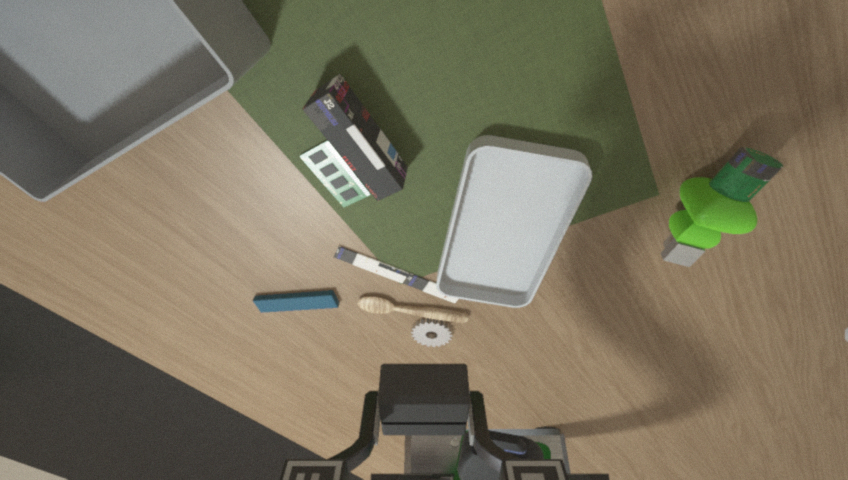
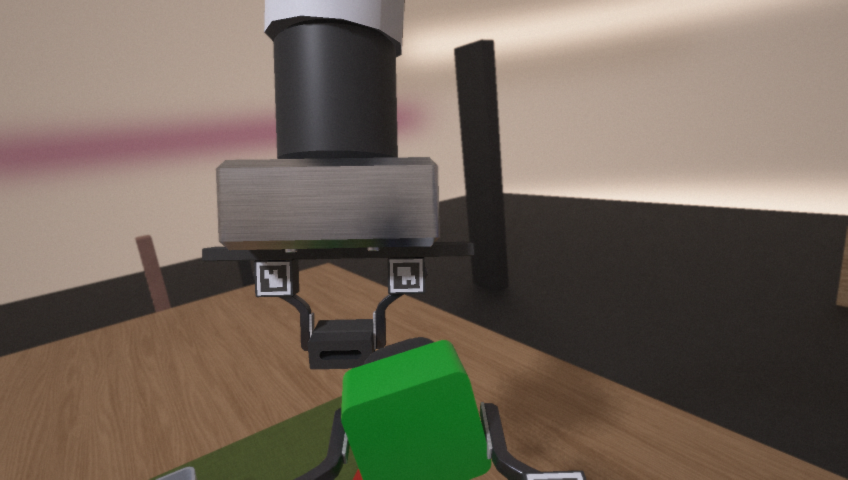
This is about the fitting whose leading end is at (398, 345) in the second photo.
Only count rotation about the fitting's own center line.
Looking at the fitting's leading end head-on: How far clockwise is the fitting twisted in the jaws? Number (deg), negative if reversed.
+14
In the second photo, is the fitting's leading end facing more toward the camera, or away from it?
away
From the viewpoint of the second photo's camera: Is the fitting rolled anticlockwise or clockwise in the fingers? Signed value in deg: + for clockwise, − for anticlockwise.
-14
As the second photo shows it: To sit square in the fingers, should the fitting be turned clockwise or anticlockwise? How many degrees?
14 degrees clockwise
